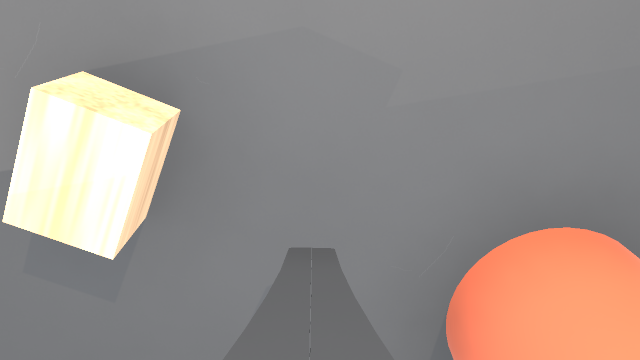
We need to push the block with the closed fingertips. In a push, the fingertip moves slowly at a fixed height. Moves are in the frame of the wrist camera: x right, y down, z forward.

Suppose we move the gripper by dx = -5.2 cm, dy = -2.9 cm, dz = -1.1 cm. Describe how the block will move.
It slides, and turns counterclockwise by about 20° (seen from above).

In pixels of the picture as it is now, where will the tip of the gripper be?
(130, 158)

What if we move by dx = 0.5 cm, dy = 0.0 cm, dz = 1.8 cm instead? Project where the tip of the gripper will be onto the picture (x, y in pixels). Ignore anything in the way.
(327, 246)

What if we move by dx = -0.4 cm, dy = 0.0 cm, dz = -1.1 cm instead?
(296, 259)

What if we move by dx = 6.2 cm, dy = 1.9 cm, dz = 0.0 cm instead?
(510, 315)

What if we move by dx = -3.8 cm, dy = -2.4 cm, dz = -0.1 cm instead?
(187, 176)

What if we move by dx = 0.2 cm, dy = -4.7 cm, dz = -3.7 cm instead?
(318, 76)

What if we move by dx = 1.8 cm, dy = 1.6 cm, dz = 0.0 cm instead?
(369, 304)
